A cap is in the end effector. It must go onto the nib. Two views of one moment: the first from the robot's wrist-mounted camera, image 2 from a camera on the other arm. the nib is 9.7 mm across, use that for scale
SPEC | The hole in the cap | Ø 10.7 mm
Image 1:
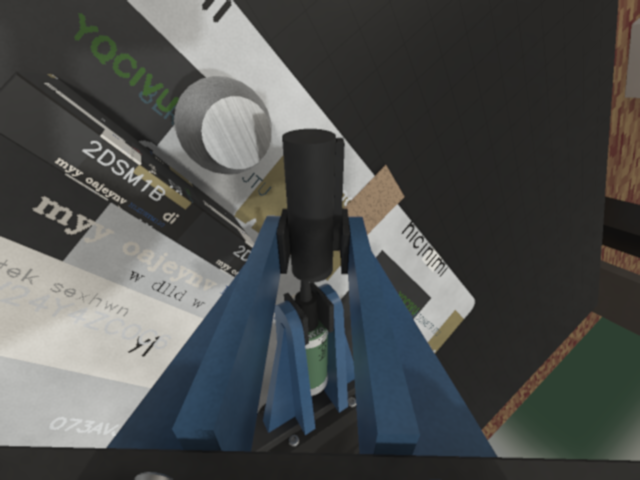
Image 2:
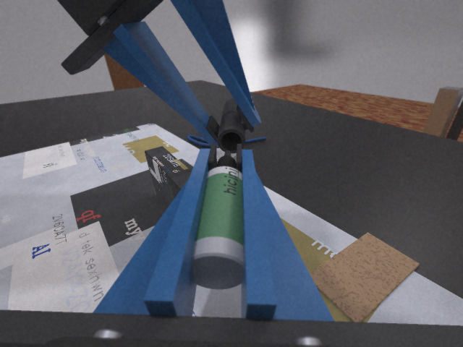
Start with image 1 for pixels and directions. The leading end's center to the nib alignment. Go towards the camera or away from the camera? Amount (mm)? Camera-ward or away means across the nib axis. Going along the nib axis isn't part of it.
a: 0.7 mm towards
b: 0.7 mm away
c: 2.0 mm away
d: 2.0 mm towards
c

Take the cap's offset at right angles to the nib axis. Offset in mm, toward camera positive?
2.0 mm

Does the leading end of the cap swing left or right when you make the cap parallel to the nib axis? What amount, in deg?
0°
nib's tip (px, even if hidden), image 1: [304, 278]
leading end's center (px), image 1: [312, 269]
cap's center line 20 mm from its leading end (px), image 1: [311, 220]
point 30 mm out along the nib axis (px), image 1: [301, 206]
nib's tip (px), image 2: [227, 152]
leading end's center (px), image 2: [231, 141]
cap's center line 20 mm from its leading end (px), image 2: [232, 125]
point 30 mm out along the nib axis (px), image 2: [230, 127]
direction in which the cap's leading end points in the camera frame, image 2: [-0.04, 0.59, -0.81]
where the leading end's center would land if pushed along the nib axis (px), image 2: [230, 147]
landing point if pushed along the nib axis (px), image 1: [312, 281]

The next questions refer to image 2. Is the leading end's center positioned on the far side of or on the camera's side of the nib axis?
camera's side

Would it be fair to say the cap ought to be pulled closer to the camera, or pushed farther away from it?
pushed
